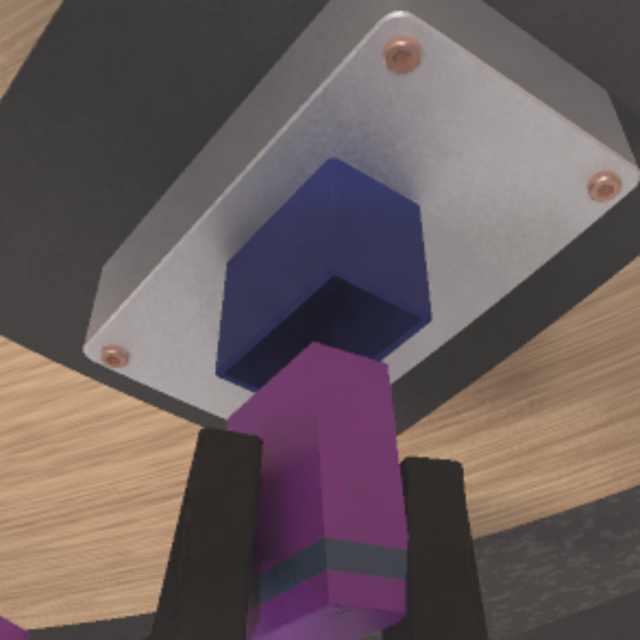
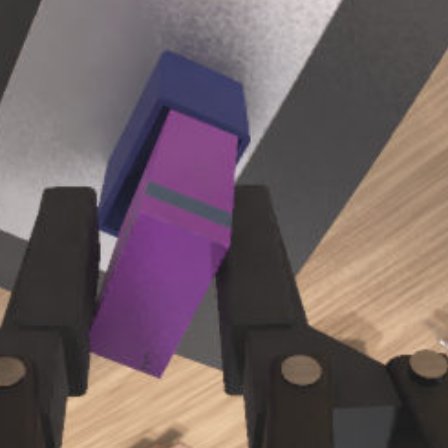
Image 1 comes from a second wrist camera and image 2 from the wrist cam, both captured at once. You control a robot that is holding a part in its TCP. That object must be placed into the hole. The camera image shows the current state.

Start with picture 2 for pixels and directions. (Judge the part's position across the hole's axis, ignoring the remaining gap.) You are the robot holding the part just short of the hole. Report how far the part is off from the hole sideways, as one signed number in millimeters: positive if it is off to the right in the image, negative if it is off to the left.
+1.4 mm

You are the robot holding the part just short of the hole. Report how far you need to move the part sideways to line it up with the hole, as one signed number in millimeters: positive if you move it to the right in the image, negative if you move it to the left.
-1.4 mm

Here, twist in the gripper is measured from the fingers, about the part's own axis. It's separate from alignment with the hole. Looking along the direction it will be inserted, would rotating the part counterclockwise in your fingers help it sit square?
Yes

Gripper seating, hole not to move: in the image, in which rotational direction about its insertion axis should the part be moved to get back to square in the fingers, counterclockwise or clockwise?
Counterclockwise

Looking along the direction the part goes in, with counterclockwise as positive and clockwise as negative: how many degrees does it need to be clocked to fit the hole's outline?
-4°

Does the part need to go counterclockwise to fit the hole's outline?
No

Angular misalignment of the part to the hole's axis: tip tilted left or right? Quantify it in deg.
4° right

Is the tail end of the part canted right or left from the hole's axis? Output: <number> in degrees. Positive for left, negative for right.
4

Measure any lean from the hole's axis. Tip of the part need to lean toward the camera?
Yes

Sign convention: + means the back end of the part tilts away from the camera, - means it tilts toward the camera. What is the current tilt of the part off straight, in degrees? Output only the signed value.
-5

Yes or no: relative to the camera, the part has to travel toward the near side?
No

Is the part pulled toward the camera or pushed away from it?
pulled
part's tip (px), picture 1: (304, 391)
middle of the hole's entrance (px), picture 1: (319, 348)
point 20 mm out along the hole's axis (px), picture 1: (319, 465)
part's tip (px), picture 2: (177, 182)
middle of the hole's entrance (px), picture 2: (169, 184)
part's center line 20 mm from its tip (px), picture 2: (164, 239)
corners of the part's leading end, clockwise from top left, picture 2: (170, 108), (237, 136), (183, 250), (121, 225)
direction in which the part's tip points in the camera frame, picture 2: [0.13, -0.42, 0.90]
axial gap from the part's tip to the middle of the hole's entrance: 5.5 mm
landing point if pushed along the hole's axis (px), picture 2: (178, 166)
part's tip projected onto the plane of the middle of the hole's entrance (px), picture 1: (304, 361)

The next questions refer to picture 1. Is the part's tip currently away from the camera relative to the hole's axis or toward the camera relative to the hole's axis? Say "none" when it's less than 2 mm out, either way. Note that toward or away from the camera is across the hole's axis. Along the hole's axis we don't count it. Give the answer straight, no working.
away

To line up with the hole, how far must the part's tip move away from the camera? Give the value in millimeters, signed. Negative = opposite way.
-3.3
